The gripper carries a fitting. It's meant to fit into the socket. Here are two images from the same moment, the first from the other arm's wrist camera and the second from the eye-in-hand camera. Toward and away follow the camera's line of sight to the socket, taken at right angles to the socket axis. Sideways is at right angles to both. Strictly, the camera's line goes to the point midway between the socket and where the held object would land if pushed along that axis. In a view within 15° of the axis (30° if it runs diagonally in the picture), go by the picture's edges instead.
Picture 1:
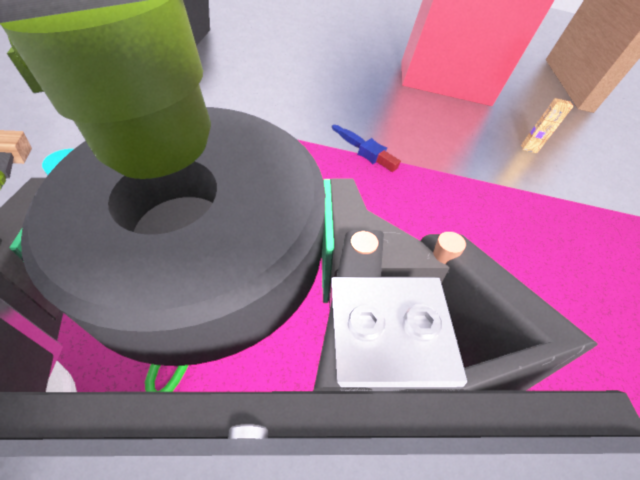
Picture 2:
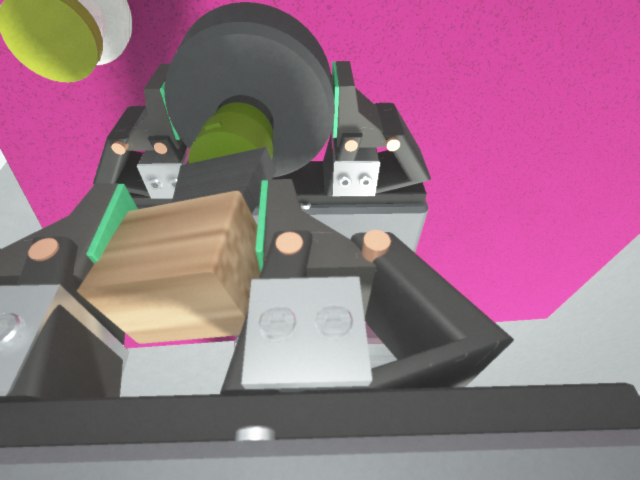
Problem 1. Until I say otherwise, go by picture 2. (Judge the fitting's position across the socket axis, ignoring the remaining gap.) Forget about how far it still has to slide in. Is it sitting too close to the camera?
Yes
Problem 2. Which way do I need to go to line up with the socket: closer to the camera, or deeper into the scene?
Deeper into the scene.
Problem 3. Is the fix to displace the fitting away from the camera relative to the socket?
Yes
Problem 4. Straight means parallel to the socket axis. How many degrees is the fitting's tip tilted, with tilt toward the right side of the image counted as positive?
6°
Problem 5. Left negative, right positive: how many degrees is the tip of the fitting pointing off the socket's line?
6°
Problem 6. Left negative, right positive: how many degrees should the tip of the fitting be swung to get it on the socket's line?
-6°
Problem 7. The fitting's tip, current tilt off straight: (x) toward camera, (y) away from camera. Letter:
y
